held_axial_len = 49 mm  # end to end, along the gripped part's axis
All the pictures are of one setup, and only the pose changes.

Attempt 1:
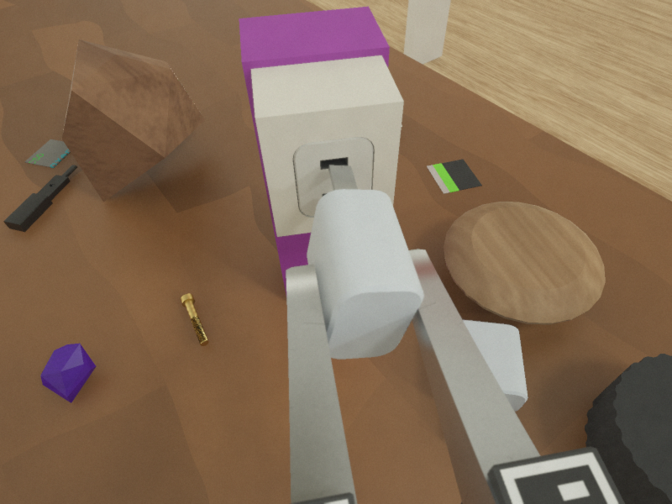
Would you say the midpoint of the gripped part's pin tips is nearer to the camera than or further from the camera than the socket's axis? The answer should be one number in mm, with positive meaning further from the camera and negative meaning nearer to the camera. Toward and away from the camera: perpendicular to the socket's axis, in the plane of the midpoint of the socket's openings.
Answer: -0.3
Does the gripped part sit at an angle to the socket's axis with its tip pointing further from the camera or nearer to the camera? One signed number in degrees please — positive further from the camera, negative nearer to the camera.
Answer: 0
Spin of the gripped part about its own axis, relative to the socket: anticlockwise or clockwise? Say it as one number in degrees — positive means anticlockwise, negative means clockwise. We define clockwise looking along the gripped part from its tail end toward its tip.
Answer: -12

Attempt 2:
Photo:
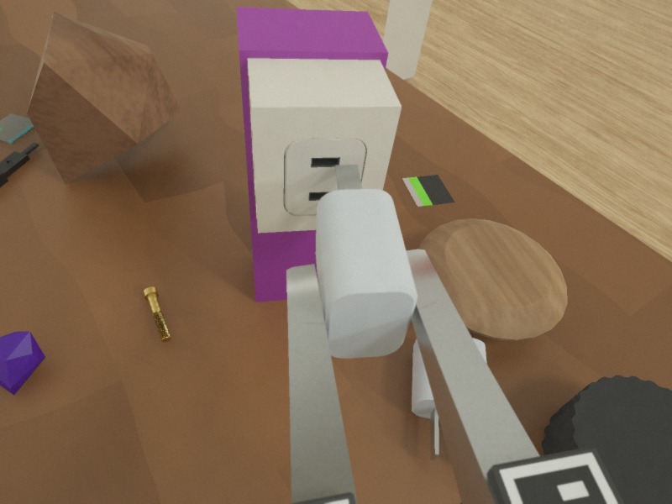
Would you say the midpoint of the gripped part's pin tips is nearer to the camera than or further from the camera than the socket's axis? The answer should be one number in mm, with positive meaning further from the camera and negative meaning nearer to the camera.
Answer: +2.2
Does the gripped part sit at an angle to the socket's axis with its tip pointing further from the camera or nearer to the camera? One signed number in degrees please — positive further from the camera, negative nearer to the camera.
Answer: +1
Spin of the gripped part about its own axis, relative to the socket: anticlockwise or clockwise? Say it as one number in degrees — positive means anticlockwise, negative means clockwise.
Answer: +3

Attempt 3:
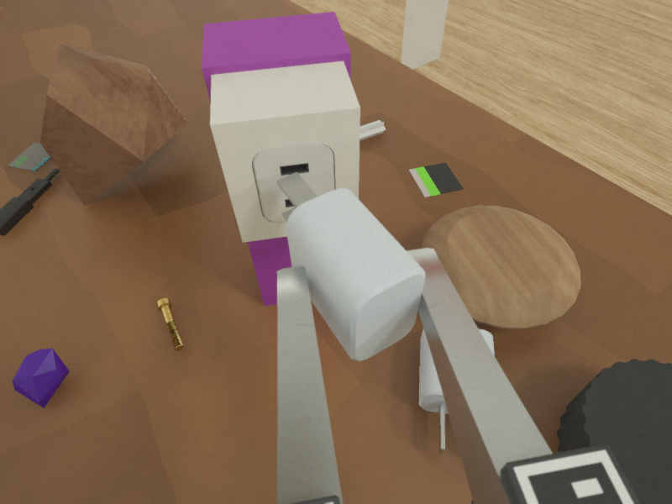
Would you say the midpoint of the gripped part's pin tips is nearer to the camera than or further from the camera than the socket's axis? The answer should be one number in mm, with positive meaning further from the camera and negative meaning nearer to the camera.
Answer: -1.3
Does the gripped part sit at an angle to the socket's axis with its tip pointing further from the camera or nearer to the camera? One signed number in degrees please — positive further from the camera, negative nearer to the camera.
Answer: -1
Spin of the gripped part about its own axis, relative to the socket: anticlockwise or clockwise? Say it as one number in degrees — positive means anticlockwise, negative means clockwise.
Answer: 0
